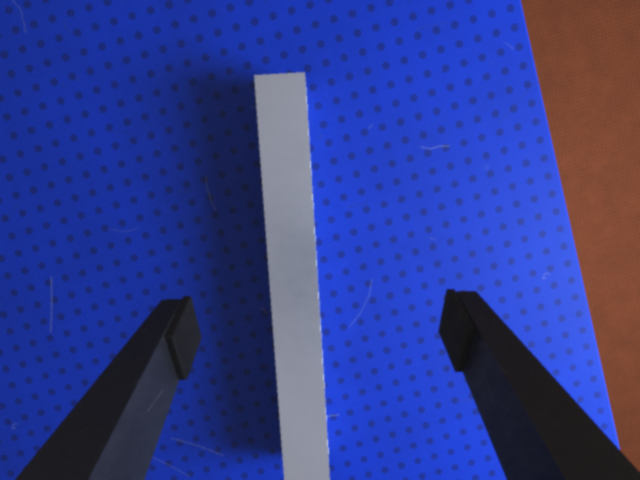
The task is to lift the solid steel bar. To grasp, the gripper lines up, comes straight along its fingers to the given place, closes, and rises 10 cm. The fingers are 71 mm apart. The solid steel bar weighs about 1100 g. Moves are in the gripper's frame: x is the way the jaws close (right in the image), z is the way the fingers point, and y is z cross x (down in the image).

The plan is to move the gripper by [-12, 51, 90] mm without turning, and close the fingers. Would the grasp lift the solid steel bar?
Yes.

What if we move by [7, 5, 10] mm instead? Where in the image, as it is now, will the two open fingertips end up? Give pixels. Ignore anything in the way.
[229, 307] and [450, 301]

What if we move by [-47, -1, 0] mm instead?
[34, 318] and [281, 311]

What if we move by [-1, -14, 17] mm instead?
[199, 245] and [429, 239]
